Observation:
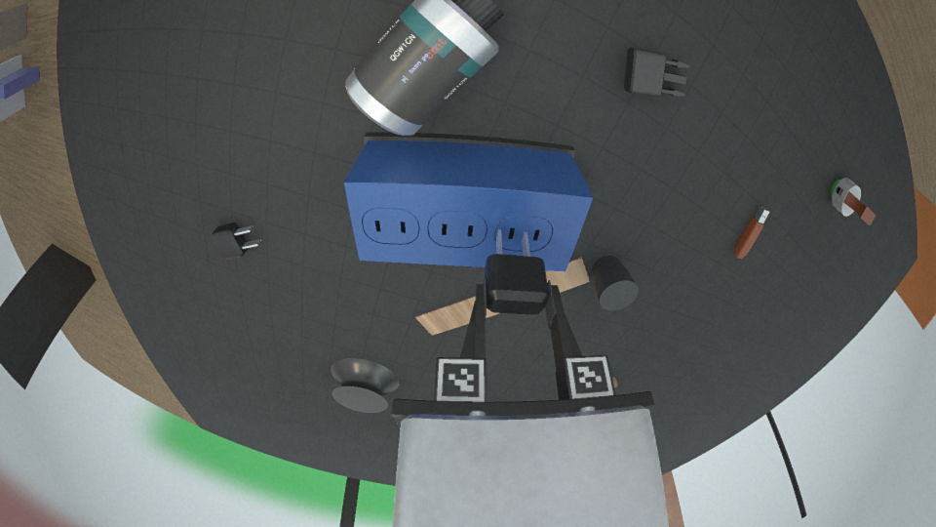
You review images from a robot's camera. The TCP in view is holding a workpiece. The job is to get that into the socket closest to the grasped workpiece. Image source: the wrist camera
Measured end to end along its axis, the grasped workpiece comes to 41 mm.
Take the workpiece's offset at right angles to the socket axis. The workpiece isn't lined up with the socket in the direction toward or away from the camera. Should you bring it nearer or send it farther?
Farther
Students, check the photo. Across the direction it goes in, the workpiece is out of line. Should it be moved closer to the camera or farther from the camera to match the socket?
Farther
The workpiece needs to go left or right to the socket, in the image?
Right
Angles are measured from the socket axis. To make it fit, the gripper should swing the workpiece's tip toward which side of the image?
Left
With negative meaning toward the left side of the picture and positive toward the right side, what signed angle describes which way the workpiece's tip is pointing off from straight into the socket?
+2.2°
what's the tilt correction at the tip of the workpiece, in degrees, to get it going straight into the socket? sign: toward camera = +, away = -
-4.0°
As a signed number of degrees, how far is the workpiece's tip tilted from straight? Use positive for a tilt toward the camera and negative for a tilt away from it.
+4.0°
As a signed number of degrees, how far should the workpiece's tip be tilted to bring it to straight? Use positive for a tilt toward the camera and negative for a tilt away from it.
-4.0°
